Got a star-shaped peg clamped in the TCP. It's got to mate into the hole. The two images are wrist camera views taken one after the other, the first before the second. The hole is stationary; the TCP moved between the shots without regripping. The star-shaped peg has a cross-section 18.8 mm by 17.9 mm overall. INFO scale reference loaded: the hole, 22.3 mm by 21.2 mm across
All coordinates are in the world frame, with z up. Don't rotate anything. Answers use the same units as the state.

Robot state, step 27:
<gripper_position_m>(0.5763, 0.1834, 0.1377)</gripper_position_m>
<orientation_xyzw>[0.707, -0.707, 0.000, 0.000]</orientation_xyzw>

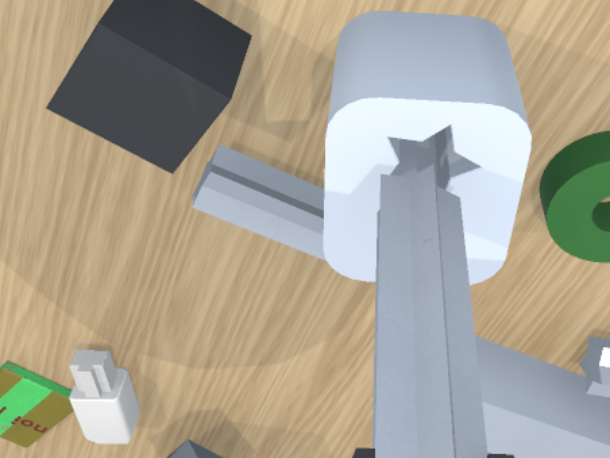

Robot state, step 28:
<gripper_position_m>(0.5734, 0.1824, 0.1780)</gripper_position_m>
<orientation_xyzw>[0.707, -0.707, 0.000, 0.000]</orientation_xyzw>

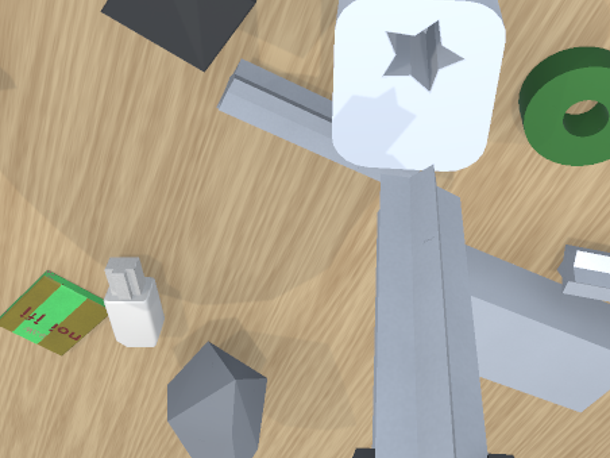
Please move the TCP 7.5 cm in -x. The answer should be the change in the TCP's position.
(-0.0750, 0.0000, 0.0000)
